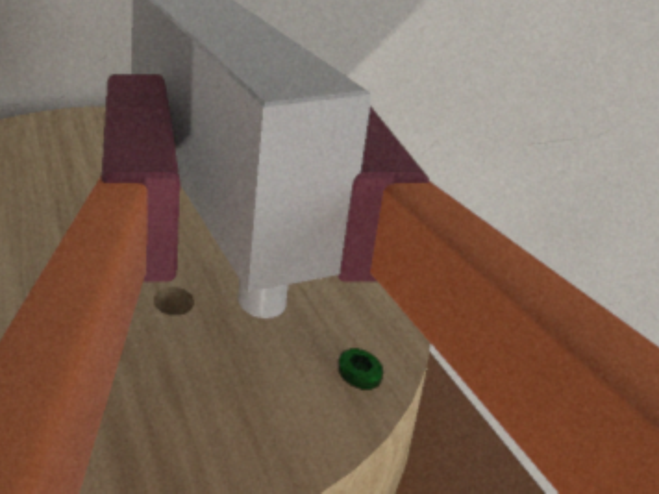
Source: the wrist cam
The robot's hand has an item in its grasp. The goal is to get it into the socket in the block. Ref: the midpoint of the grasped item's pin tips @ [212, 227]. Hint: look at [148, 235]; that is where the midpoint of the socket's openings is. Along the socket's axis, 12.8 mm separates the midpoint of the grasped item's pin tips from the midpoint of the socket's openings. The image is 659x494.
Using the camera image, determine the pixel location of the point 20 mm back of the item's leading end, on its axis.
[218, 120]
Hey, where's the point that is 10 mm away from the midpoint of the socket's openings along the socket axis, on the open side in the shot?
[149, 191]
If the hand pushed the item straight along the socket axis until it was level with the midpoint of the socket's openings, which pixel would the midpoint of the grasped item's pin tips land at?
[208, 289]
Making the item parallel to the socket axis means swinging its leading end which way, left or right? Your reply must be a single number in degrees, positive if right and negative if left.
0
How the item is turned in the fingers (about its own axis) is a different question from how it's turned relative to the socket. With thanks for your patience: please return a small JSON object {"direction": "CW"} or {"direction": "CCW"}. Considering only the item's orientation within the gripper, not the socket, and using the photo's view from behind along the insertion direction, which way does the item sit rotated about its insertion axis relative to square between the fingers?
{"direction": "CCW"}
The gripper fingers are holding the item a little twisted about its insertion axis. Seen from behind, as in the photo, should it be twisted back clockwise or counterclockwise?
Clockwise
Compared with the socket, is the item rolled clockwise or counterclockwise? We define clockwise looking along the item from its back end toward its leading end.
counterclockwise
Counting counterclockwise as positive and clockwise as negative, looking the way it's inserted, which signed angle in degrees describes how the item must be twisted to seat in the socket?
-3°
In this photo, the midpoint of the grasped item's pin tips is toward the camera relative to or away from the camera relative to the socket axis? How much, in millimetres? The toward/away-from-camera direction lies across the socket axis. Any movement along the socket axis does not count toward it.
14.1 mm toward
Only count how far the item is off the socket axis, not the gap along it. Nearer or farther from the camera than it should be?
nearer
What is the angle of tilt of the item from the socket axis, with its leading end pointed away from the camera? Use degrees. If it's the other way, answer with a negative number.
0
